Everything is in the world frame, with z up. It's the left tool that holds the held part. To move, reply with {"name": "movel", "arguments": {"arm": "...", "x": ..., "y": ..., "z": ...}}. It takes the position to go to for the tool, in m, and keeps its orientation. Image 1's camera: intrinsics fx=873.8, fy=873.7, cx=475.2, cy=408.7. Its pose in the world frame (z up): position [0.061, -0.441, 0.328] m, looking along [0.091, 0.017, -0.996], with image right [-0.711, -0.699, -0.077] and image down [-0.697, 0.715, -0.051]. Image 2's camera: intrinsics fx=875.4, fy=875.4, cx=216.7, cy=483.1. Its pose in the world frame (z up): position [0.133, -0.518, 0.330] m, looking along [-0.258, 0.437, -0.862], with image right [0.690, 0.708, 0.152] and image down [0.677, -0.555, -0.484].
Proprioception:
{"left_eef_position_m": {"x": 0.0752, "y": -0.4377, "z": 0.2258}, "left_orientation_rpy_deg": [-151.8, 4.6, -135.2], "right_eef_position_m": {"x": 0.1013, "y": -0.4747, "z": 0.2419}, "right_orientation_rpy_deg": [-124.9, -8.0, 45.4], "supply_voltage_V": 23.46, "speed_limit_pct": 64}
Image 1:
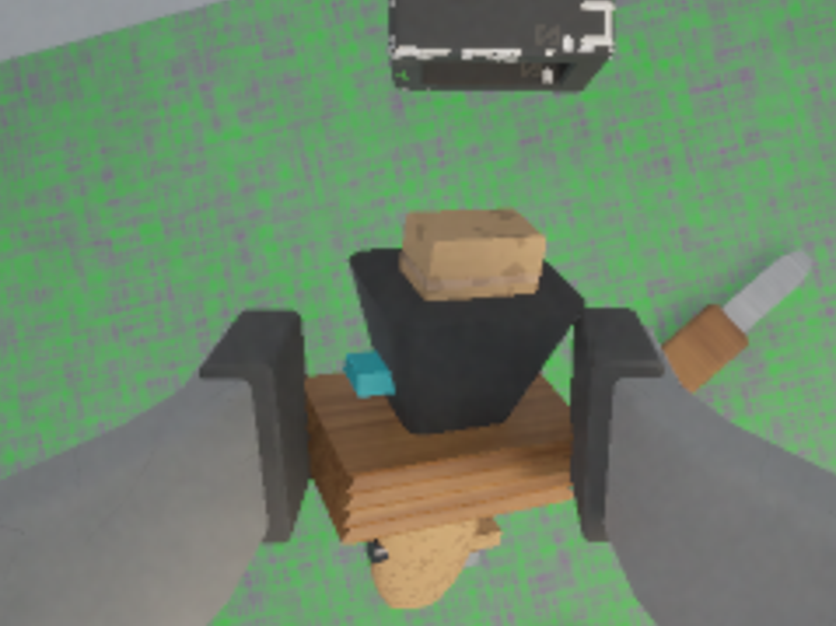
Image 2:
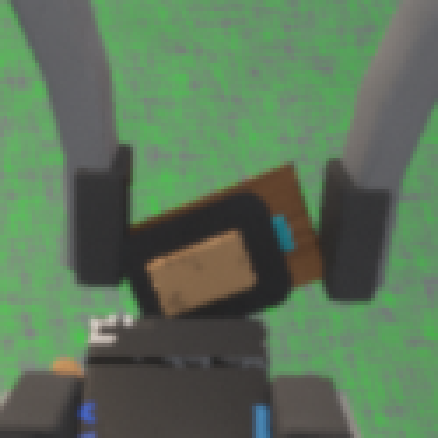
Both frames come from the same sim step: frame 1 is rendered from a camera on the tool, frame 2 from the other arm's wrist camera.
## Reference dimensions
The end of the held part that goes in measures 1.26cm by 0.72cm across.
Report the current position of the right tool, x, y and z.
{"x": 0.1013, "y": -0.4747, "z": 0.2419}
